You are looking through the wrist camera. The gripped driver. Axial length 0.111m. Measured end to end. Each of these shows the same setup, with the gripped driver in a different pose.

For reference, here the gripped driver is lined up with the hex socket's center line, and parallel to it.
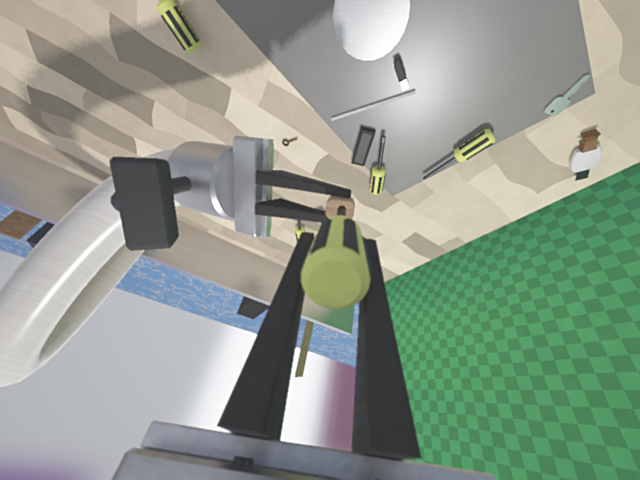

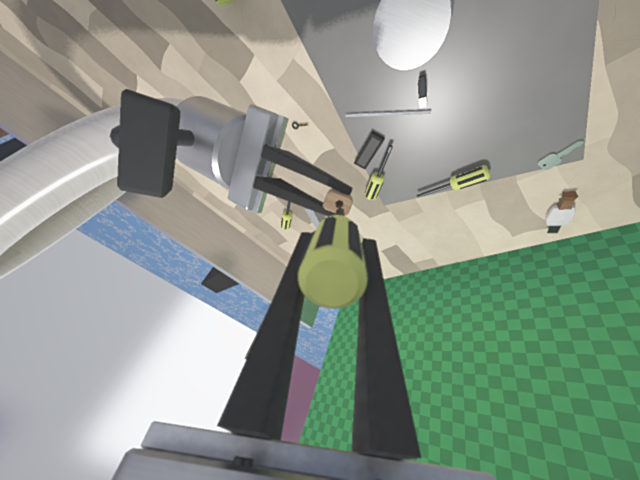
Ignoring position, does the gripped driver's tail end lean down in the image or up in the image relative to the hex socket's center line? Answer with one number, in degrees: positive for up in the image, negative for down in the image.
0

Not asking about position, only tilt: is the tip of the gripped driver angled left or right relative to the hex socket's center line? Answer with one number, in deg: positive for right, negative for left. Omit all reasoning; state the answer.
0

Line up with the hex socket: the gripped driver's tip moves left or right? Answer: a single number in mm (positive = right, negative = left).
-1

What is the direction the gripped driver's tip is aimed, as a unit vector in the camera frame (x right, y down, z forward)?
[0.09, -0.33, 0.94]

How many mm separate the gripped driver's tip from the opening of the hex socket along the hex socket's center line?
Hard to tell from nearly end-on: probably 0 to 18 mm. A look from the side would help.

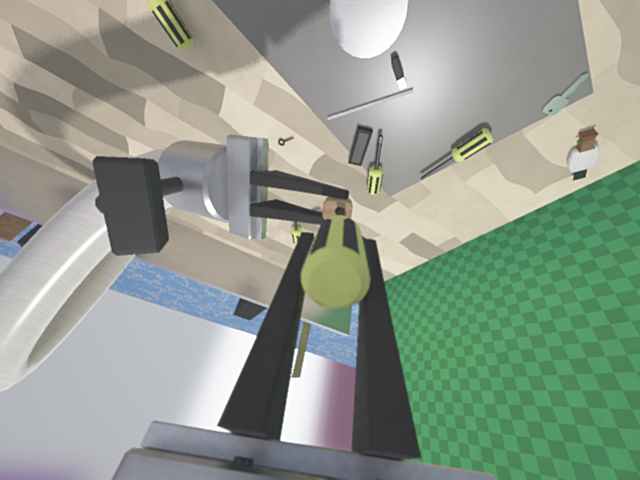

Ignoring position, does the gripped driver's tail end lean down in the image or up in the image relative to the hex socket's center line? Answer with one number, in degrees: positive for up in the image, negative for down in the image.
0

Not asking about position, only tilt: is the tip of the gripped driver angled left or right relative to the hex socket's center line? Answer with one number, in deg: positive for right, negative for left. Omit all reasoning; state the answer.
1

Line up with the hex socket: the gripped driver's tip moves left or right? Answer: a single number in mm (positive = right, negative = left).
-2

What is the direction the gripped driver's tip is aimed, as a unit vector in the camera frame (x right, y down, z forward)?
[0.09, -0.33, 0.94]

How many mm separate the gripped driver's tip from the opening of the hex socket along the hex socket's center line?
Hard to tell from nearly end-on: probably 0 to 5 mm. A look from the side would help.

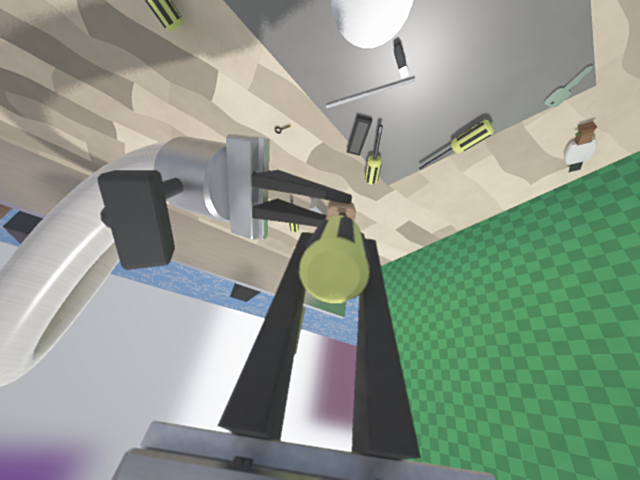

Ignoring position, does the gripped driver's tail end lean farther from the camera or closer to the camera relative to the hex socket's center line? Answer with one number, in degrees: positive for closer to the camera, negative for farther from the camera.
9

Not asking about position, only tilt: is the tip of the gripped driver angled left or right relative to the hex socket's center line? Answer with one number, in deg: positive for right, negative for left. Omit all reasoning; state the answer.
2

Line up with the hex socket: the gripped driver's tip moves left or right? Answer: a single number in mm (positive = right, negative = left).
0

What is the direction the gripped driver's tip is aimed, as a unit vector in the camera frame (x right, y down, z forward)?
[0.10, -0.27, 0.96]

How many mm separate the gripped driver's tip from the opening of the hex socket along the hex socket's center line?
2 mm

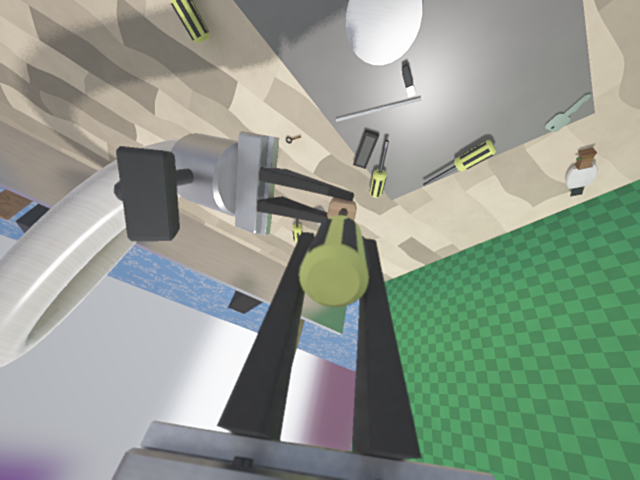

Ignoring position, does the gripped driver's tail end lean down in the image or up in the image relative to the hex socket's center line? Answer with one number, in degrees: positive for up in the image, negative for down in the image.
1

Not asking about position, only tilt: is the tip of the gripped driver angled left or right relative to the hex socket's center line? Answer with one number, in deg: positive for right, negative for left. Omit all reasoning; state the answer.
1

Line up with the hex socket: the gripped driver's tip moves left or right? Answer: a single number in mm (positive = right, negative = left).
0

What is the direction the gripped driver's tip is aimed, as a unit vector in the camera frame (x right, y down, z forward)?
[0.11, -0.31, 0.94]

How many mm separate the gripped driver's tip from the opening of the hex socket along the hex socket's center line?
Hard to tell from nearly end-on: probably 0 to 13 mm. A look from the side would help.

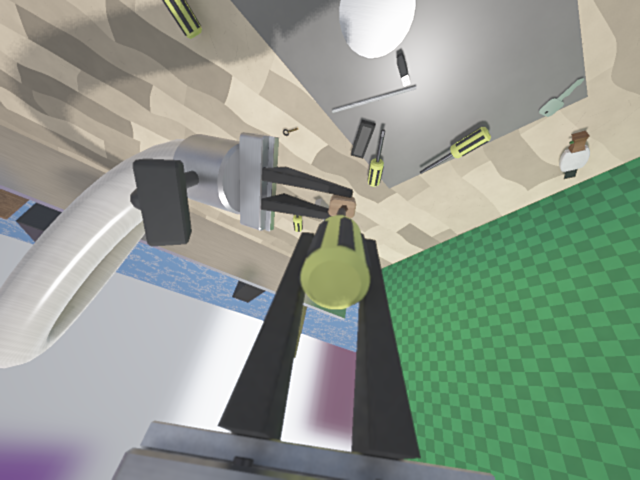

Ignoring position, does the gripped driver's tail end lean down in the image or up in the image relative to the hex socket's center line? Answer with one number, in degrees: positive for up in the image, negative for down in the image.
3

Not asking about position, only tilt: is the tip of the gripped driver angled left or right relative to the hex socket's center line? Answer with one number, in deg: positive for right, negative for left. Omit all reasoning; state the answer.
1

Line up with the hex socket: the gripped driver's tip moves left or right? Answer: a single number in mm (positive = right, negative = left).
2

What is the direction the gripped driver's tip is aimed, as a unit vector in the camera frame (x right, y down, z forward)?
[0.09, -0.33, 0.94]

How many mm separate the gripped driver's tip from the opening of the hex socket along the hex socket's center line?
Hard to tell from nearly end-on: probably 4 to 26 mm. A look from the side would help.

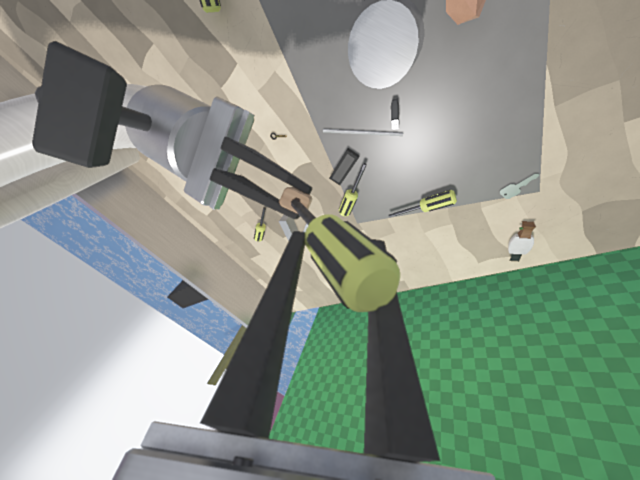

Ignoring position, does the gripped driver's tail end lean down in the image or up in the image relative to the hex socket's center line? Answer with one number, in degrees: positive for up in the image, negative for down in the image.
-12

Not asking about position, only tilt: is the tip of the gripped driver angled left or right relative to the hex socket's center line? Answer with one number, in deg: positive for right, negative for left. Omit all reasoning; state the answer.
-23

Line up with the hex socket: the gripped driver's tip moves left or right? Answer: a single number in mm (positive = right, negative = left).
0

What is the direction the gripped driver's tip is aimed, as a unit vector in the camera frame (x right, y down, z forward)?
[-0.35, -0.41, 0.84]

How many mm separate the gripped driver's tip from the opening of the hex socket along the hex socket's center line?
Hard to tell from nearly end-on: probably 0 to 14 mm. A look from the side would help.

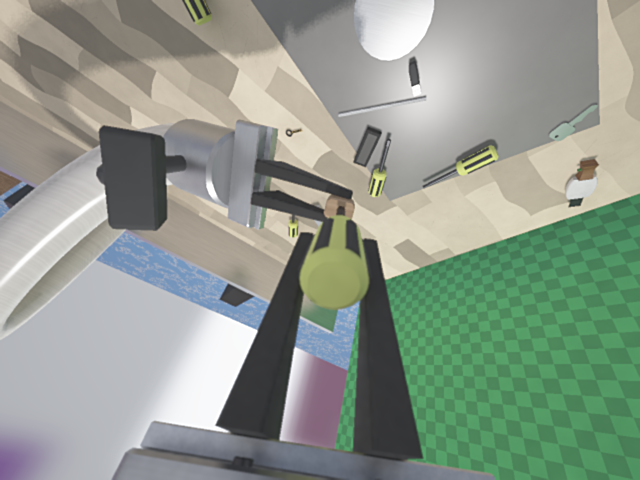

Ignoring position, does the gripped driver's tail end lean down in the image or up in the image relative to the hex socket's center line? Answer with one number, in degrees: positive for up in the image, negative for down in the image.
0

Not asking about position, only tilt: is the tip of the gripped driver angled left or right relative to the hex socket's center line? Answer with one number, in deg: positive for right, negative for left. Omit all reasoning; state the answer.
0

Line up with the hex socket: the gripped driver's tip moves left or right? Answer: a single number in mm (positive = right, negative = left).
0

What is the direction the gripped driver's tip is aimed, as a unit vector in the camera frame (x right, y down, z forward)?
[0.09, -0.34, 0.94]

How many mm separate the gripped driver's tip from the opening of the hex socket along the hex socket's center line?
Hard to tell from nearly end-on: probably 0 to 6 mm. A look from the side would help.
